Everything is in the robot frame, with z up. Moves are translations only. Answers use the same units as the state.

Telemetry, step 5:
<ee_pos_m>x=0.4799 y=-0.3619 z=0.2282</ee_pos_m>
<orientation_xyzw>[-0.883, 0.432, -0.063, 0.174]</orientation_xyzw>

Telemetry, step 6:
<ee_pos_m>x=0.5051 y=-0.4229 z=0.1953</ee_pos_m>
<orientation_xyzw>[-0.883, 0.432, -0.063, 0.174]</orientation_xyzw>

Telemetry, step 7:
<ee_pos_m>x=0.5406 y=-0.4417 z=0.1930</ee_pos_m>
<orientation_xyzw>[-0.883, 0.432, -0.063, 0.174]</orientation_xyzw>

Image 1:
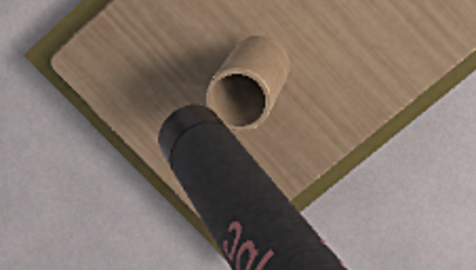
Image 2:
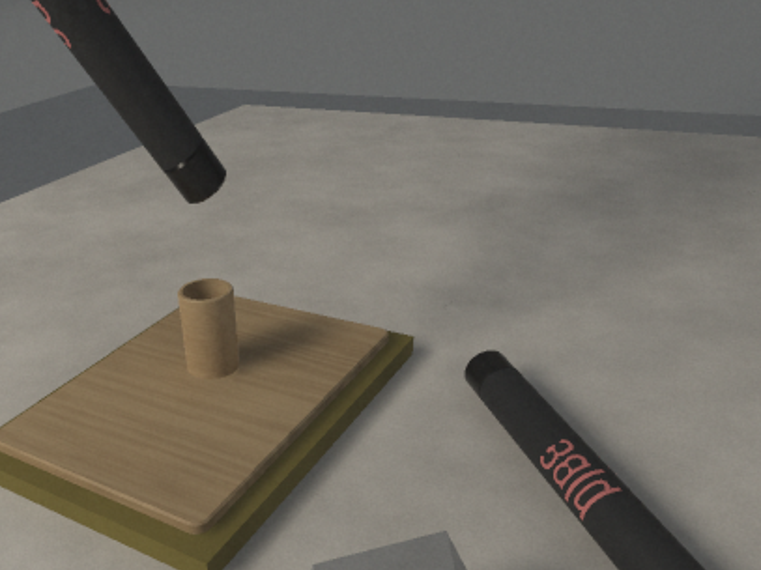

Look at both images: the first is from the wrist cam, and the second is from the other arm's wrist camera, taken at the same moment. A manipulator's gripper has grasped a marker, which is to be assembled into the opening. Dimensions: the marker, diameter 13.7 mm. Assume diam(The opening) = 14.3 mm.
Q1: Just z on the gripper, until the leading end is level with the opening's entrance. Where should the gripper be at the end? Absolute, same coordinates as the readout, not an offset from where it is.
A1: x=0.5406 y=-0.4417 z=0.1612
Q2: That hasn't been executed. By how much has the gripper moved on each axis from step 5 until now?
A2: x=0.0607 y=-0.0798 z=-0.0352
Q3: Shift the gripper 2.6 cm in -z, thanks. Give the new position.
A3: x=0.5406 y=-0.4417 z=0.1670
